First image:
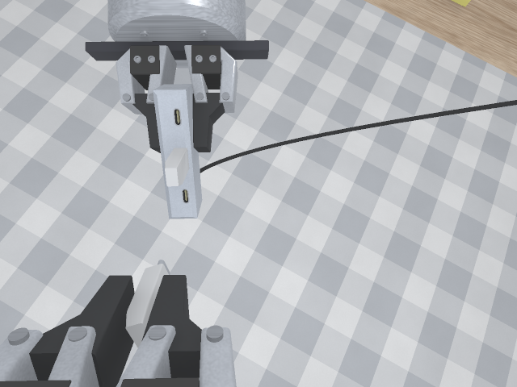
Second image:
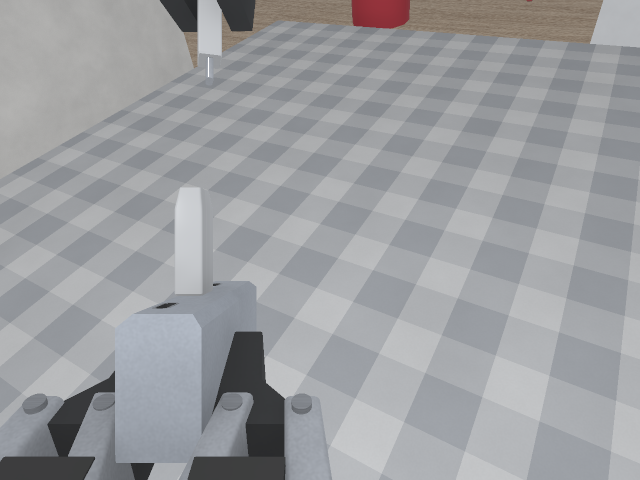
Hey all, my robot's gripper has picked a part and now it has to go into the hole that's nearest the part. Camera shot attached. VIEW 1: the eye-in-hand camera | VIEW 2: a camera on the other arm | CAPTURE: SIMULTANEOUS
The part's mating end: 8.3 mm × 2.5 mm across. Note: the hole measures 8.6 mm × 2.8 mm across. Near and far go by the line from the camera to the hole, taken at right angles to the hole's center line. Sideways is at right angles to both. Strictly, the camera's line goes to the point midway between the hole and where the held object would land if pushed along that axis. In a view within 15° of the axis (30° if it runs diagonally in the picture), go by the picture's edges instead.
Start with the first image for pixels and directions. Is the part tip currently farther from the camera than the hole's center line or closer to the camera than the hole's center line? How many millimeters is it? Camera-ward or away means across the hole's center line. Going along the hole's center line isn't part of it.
0 mm

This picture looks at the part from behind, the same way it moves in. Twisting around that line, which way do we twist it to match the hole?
Clockwise.

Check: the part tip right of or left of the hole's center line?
right

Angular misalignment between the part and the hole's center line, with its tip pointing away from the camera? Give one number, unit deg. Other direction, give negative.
0

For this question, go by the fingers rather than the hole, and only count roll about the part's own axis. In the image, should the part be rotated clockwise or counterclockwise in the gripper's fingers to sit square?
clockwise

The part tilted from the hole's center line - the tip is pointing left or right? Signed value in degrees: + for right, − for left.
0

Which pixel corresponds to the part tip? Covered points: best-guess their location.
[164, 267]

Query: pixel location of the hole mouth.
[185, 196]

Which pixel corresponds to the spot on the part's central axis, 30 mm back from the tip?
[145, 320]

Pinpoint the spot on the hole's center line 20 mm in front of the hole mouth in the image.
[179, 211]

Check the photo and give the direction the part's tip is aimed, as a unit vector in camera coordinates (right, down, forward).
[-0.04, -0.40, 0.92]

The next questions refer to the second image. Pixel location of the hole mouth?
[214, 284]

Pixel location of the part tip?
[209, 81]

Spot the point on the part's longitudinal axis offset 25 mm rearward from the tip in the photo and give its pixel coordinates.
[209, 9]

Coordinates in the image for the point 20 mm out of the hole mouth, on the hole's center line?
[214, 226]

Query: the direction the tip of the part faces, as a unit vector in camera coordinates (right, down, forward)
[0.00, 1.00, 0.00]

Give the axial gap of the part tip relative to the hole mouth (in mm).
70 mm

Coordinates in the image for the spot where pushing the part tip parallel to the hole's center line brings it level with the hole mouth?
[209, 284]

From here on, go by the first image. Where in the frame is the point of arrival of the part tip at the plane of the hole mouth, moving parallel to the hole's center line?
[188, 197]
